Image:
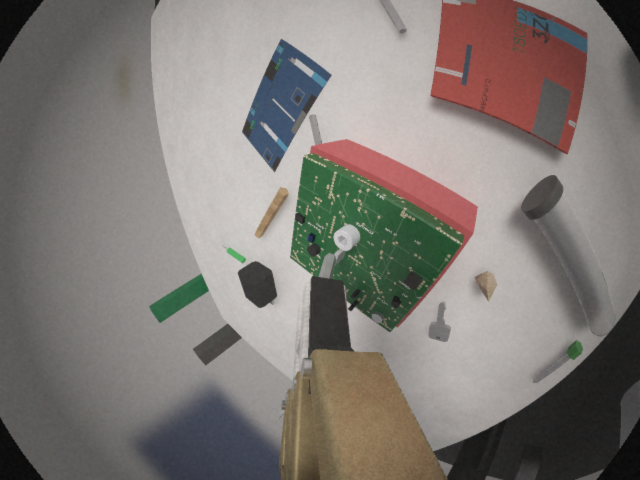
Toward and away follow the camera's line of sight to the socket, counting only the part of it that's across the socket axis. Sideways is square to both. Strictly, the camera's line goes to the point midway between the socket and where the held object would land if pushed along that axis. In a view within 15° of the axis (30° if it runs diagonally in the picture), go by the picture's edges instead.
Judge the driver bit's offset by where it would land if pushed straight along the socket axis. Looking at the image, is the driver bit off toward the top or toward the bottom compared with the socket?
It's off toward the bottom of the image.
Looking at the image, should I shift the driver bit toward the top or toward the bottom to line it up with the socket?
Shift it toward the top of the image.
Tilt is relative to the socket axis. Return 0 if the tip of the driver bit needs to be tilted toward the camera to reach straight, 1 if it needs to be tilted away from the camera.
0
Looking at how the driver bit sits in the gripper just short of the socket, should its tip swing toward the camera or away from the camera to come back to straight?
Its tip should swing 18° toward the camera.
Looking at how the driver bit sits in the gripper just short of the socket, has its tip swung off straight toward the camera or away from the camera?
Its tip has swung 18° away from the camera.
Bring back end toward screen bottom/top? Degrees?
Toward screen top, 21°
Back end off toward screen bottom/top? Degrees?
Toward screen bottom, 21°
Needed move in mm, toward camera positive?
1.7 mm
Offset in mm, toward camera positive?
-1.7 mm
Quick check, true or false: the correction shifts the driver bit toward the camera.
True
